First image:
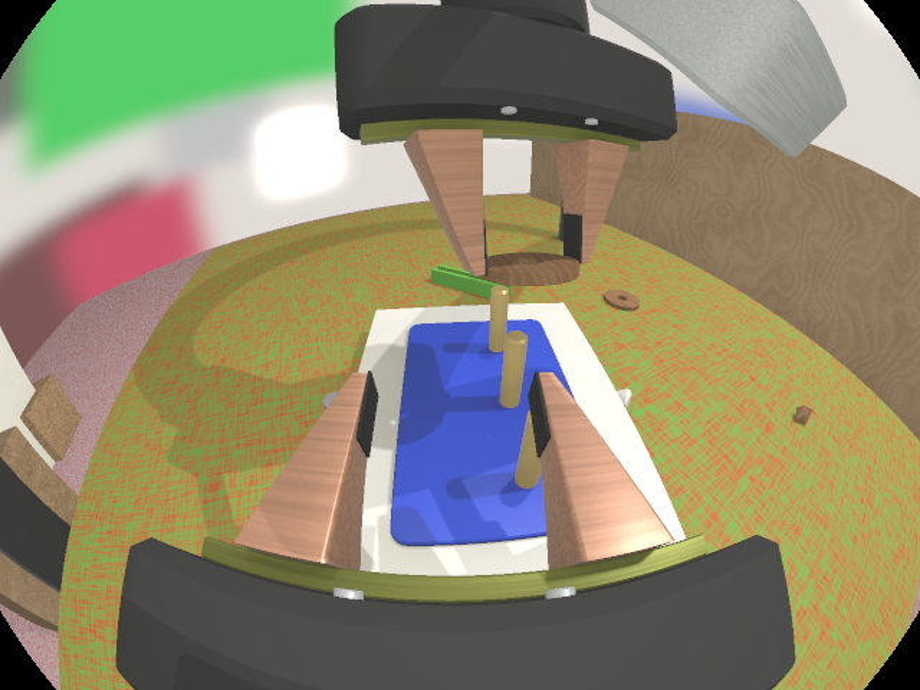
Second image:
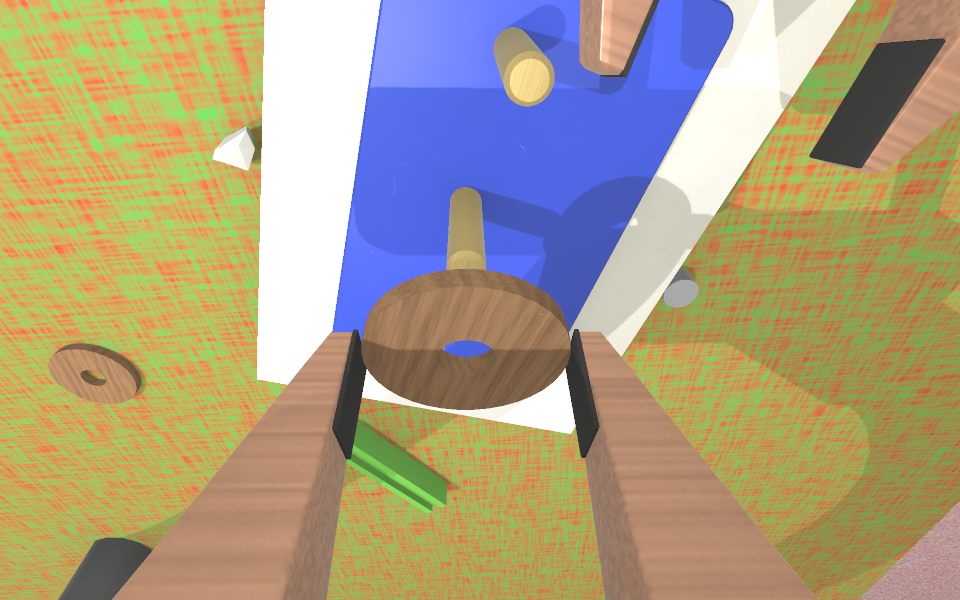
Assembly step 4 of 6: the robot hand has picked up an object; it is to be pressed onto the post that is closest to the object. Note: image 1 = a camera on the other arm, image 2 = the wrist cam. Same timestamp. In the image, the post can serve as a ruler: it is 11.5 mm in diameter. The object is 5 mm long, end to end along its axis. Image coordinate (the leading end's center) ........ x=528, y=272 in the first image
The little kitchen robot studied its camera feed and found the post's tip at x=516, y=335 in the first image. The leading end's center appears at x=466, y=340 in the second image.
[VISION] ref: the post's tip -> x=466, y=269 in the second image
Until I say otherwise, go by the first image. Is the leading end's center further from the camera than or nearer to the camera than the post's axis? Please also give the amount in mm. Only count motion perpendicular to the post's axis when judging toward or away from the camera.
4.2 mm nearer

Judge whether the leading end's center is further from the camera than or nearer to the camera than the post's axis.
nearer

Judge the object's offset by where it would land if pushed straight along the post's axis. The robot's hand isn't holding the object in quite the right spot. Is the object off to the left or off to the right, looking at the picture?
It's off to the right.

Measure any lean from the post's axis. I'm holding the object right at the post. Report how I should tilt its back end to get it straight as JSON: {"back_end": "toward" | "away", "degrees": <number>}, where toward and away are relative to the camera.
{"back_end": "toward", "degrees": 9}

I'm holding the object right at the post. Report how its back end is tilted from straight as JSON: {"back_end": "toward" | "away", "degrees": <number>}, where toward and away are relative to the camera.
{"back_end": "away", "degrees": 9}

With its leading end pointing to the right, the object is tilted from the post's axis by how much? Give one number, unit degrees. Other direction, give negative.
5

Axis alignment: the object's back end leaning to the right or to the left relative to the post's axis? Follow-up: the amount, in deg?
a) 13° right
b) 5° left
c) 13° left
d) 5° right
b

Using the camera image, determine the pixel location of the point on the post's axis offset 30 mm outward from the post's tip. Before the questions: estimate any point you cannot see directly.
x=521, y=279

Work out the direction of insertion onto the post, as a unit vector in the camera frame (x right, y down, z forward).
[0.02, 0.81, 0.59]

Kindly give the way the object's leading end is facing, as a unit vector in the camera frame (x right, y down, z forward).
[0.07, 0.90, 0.43]

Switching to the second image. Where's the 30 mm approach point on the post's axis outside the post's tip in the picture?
x=466, y=340

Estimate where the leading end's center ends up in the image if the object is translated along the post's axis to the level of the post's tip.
x=465, y=254

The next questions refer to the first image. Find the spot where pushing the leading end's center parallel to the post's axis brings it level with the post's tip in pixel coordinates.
x=521, y=340

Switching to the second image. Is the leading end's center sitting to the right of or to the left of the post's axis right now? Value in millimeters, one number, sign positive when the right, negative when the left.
-0.1
